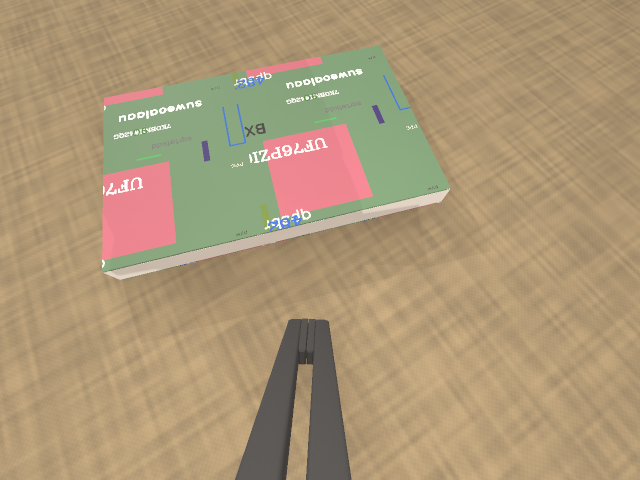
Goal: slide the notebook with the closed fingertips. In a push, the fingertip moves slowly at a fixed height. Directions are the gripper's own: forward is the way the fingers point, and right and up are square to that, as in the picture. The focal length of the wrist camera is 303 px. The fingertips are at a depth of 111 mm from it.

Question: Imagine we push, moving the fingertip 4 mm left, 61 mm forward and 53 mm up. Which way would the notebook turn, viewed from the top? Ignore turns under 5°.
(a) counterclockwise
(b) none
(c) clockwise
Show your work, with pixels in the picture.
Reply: The push goes from [308, 324] to [307, 145].
In the picture, it goes mostly up.
The center of mass is at [266, 148].
The push's line passes right of the center of mass.
Pushing up, right of the center of mass, turns it counterclockwise.
Answer: a
